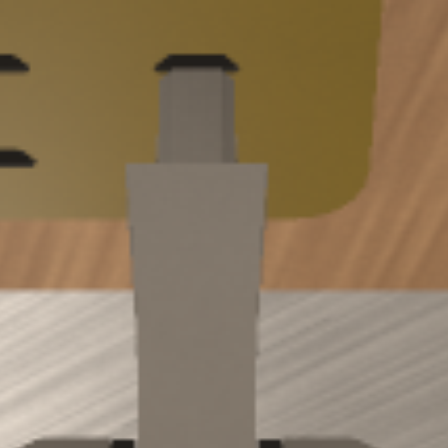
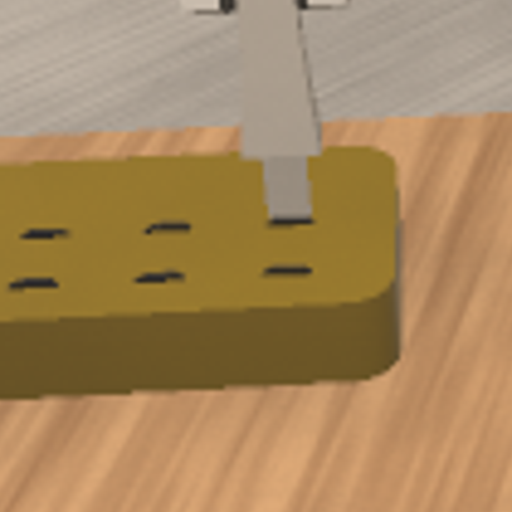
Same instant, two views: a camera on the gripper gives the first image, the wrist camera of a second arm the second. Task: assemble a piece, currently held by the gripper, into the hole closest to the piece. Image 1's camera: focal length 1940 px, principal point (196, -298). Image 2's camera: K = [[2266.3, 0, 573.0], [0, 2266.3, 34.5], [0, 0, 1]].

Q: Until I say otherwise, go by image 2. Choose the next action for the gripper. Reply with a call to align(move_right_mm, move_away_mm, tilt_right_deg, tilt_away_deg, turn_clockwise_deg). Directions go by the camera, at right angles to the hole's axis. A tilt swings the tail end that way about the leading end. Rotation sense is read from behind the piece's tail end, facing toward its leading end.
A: align(0.0, 0.0, 0, 0, 0)
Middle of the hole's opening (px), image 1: (196, 63)
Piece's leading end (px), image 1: (196, 74)
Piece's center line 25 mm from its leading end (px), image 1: (196, 359)
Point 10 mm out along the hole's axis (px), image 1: (196, 166)
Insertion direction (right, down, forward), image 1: [0.00, -0.58, 0.81]
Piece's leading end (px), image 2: (290, 214)
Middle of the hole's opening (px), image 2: (291, 221)
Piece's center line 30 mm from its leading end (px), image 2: (269, 16)
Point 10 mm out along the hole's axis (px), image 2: (284, 157)
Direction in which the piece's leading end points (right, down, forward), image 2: [0.02, 0.85, 0.52]
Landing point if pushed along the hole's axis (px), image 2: (291, 221)
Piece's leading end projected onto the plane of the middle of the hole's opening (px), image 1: (196, 63)
